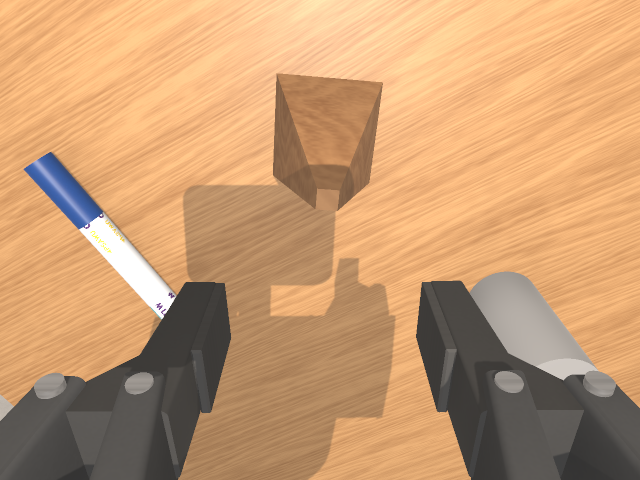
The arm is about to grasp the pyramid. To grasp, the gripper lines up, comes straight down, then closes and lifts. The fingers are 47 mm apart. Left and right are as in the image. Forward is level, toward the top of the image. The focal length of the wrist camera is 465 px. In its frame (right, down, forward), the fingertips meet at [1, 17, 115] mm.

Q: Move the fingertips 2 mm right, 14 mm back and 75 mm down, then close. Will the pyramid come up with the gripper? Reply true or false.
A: false

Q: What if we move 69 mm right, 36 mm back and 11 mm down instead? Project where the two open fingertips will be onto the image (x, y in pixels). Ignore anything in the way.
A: [472, 385] and [628, 384]

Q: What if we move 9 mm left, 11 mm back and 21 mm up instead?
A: [177, 407] and [392, 407]

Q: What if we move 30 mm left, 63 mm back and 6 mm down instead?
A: [156, 461] and [303, 461]

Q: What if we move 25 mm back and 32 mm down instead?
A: [252, 316] and [393, 315]

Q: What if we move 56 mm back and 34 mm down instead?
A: [258, 382] and [386, 381]

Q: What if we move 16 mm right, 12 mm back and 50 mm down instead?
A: [300, 255] and [433, 254]

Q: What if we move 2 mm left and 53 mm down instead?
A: [251, 220] and [385, 219]
